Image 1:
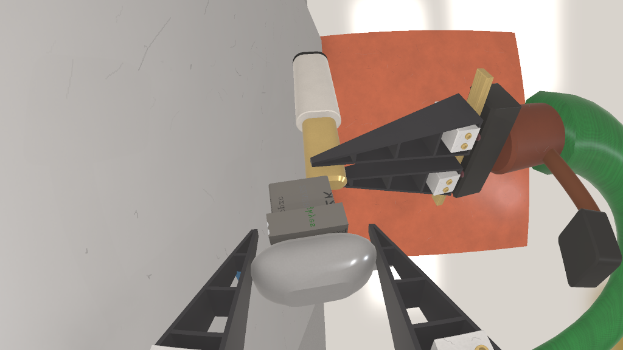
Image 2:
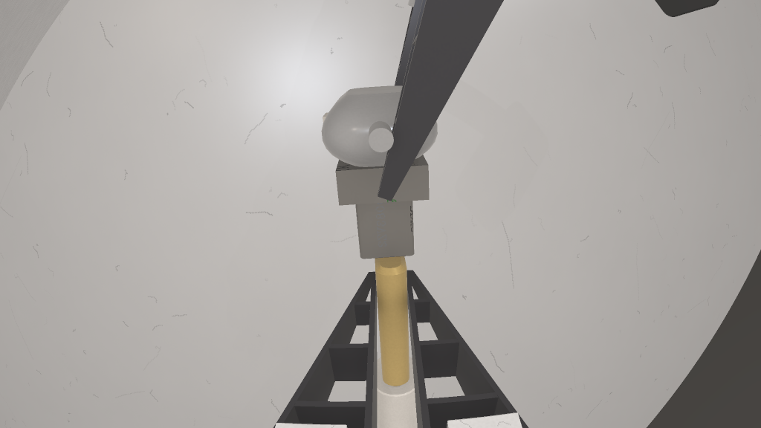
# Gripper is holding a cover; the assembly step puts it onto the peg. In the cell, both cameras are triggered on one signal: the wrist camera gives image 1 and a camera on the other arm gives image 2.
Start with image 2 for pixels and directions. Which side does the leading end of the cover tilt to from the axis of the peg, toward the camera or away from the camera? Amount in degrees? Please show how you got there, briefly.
If it were straight, the cover would be seen about 70° from end-on
It's seen about 64° from end-on
Its back end leans 70 - 64 = 6° toward the camera, so its leading end points away from the camera
Answer: 6 degrees away

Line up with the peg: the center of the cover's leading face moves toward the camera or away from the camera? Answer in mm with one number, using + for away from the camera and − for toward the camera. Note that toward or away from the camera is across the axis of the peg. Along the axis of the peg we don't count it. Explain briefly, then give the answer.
Image 2: leading end at x=385, y=239, peg at x=390, y=257
Image 1: leading end at x=299, y=191, peg at x=327, y=185
Let g be the gap along the axis, d the offset away from image 2's camera, and s the offset to the right in image 2
s ≈ -1.3 mm
In image 2 it looks 7.9 mm out along the axis: 0.92 g + 0.39 d = 7.9
In image 1 it looks -15.8 mm across the axis (right is positive): -0.99 d + 0.11 s = -15.8
Solving: g = 1.9 mm, d = 15.8 mm
Answer: -15.8
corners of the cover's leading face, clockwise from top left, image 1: x=268, y=183, x=327, y=174, x=327, y=198, x=272, y=207
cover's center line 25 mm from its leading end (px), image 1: x=306, y=229
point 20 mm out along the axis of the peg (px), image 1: x=331, y=215
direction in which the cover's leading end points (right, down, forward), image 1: [-0.17, -0.73, 0.66]
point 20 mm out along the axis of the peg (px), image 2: x=387, y=207
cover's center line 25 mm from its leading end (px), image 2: x=382, y=182
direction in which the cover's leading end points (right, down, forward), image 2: [0.06, 0.92, 0.38]
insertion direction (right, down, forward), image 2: [0.05, 0.96, 0.29]
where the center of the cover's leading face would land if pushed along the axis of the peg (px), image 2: x=386, y=243
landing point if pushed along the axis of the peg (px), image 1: x=299, y=189
